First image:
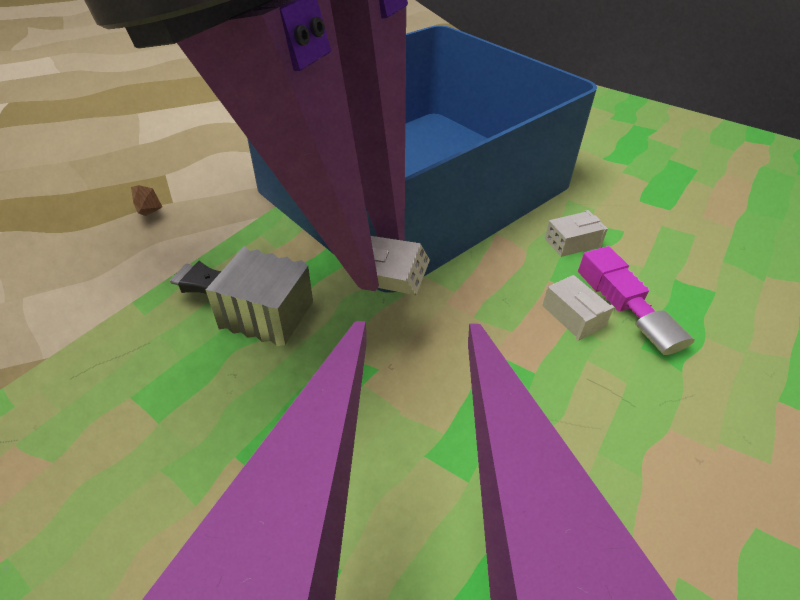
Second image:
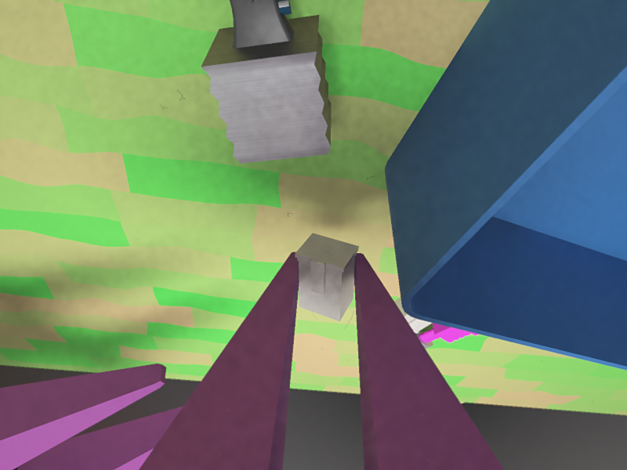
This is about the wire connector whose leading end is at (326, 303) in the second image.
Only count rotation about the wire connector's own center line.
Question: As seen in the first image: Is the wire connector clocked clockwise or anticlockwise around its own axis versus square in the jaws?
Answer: Anticlockwise
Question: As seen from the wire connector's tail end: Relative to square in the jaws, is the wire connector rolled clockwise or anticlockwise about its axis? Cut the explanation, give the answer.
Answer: Clockwise
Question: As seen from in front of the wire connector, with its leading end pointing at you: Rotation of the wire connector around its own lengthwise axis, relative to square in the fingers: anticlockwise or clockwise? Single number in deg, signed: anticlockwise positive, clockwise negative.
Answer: 24.4
